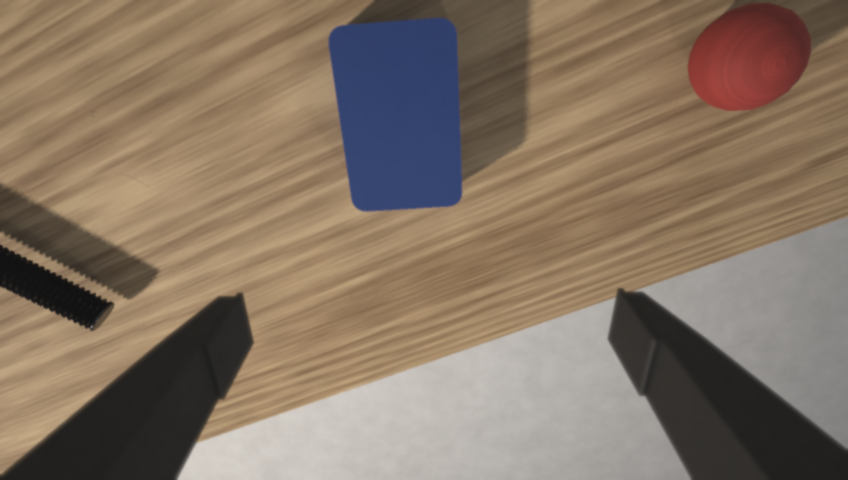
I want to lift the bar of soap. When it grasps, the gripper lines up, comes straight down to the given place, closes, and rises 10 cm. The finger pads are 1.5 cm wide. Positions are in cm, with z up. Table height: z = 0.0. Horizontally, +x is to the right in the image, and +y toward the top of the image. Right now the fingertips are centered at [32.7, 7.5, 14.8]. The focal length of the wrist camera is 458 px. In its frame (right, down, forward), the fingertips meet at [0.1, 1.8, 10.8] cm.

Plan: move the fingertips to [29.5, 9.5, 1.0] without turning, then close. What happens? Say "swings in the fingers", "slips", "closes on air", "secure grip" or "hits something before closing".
hits something before closing

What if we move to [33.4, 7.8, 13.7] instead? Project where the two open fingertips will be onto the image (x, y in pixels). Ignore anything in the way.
[289, 283] and [625, 279]

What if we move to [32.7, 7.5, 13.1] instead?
[271, 279] and [588, 276]

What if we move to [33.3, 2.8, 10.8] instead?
[325, 358] and [564, 356]

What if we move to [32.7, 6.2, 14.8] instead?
[257, 360] and [602, 357]

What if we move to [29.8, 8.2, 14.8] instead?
[122, 294] and [493, 290]

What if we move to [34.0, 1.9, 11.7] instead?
[345, 395] and [590, 393]

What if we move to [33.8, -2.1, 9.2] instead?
[354, 422] and [551, 420]
